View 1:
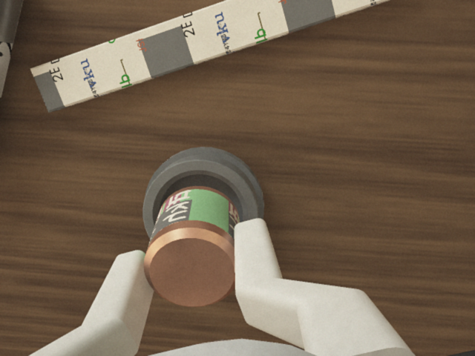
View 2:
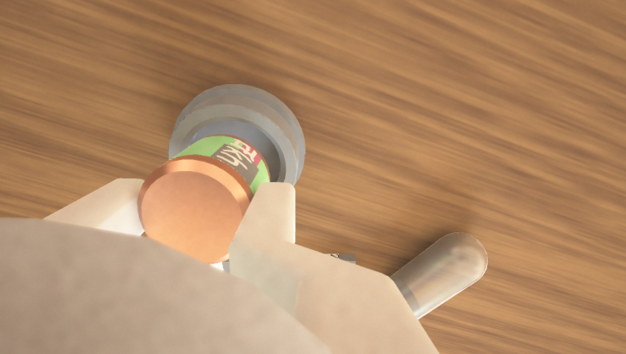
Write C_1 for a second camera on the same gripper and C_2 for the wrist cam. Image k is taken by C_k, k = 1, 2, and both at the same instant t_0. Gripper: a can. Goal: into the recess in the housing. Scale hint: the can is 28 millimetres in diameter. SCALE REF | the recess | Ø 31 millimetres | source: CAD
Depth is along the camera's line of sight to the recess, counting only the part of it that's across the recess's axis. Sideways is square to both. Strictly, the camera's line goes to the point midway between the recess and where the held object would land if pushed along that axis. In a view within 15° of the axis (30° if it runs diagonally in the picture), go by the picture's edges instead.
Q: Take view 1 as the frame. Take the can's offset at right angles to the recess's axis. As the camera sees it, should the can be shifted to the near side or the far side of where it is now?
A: the far side
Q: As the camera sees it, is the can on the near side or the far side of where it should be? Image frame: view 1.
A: the near side
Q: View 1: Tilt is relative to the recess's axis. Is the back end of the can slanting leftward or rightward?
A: It slants rightward.
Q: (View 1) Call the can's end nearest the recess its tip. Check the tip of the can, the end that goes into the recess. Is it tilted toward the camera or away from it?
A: Toward the camera
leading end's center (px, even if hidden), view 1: (199,219)
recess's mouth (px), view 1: (200,217)
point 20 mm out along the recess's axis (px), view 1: (190,238)
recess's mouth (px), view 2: (232,166)
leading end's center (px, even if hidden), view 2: (227,175)
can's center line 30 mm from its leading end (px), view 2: (192,218)
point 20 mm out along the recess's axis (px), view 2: (217,201)
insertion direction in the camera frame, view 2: [0.02, -0.52, 0.86]
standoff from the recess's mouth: 4.8 mm
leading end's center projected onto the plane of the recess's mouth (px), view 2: (230,168)
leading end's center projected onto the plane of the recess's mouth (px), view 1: (201,214)
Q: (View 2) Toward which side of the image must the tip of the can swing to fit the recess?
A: Left
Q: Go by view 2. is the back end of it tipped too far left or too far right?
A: left
